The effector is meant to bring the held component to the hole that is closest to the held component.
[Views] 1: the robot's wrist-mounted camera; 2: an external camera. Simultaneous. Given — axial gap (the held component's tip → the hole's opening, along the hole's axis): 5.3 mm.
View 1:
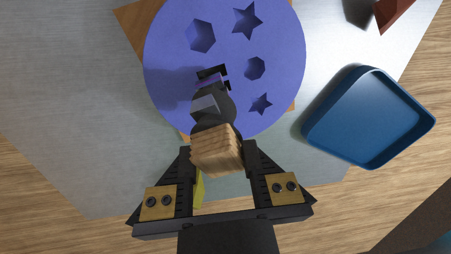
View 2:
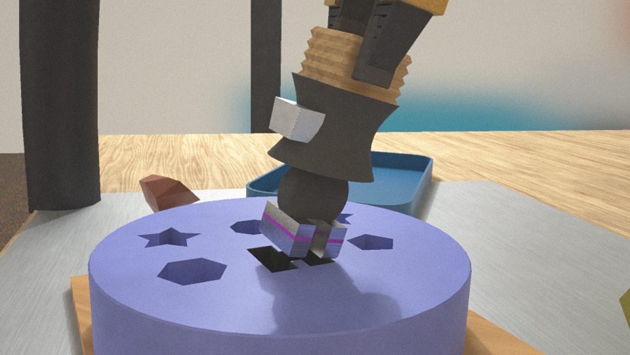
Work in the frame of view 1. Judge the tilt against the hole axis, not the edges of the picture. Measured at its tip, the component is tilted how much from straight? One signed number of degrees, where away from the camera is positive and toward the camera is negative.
-15°

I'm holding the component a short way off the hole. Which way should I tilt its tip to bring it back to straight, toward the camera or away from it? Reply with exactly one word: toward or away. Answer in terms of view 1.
away

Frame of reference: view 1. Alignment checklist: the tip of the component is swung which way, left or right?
right

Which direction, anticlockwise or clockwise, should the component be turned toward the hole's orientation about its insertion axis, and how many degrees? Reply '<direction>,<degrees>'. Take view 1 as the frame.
clockwise,8

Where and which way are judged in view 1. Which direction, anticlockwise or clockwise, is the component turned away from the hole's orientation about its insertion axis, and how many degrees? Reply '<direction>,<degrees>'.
anticlockwise,8

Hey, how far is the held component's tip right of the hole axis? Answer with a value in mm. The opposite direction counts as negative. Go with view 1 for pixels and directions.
-2.8

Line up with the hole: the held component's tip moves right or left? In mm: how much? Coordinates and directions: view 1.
right, 2.8 mm

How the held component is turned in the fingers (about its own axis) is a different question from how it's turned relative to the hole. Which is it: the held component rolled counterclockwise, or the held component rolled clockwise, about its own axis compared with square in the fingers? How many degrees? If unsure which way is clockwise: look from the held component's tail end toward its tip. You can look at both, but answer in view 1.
counterclockwise, 20°

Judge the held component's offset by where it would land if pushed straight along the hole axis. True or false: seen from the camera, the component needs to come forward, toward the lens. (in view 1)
True

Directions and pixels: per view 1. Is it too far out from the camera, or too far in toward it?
Too far out from the camera, 2.2 mm.

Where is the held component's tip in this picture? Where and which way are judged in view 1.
(212, 86)

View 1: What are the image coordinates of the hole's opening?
(214, 81)

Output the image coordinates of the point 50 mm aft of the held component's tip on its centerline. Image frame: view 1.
(216, 123)

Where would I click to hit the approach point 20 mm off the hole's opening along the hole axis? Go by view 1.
(216, 88)

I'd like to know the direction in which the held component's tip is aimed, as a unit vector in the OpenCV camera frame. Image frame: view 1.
[-0.10, -0.76, 0.64]

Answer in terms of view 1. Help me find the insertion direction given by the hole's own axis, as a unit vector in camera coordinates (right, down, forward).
[-0.14, -0.55, 0.82]

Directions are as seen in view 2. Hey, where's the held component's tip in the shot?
(297, 245)

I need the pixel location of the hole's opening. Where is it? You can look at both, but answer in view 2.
(289, 255)

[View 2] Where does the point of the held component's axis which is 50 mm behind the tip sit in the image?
(333, 131)

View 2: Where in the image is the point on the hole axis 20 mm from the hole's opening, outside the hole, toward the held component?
(290, 210)

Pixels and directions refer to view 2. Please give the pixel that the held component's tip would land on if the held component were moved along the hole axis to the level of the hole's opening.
(296, 257)

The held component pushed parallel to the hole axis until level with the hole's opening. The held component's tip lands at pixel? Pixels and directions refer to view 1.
(212, 84)
